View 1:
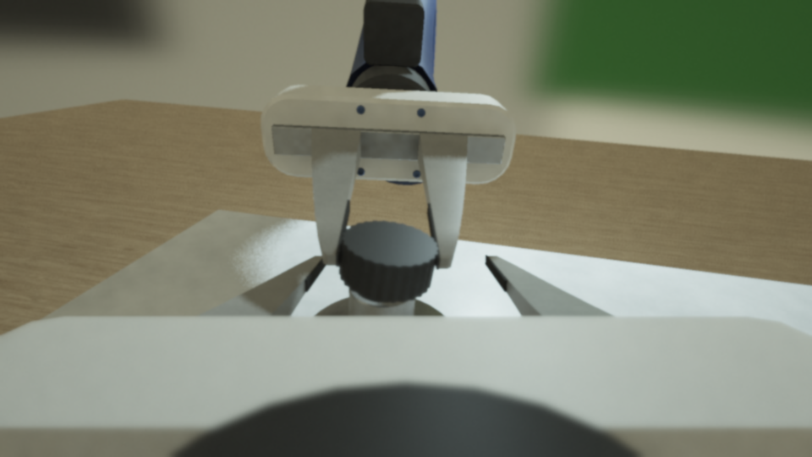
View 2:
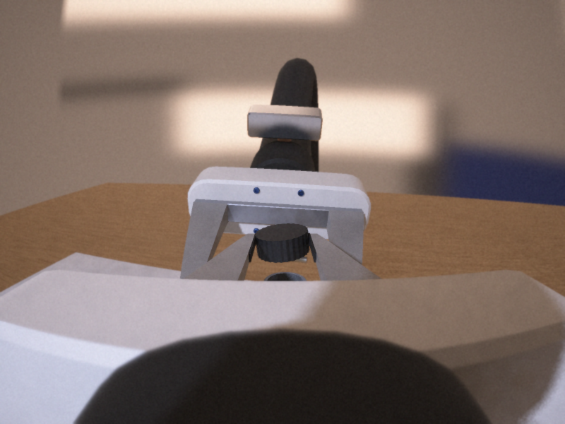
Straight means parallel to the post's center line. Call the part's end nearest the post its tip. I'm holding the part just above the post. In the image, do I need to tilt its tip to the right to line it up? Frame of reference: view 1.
Yes
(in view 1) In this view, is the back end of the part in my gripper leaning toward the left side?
No
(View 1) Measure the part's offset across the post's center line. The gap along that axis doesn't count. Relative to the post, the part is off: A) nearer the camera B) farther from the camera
A
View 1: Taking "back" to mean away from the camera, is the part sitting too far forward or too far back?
too far forward
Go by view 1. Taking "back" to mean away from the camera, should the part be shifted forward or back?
back
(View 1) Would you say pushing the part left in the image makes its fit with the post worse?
No
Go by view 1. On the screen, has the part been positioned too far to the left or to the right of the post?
It has been positioned too far to the right.
